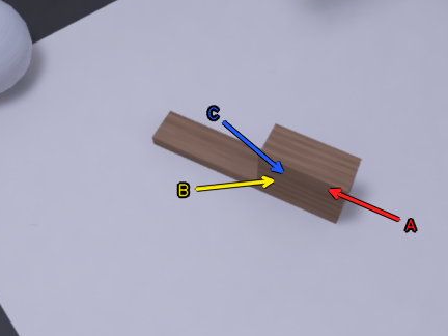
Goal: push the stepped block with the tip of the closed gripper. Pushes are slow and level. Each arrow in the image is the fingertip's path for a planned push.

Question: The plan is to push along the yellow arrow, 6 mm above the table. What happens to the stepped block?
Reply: It slides, and turns clockwise by about 10° (seen from above).
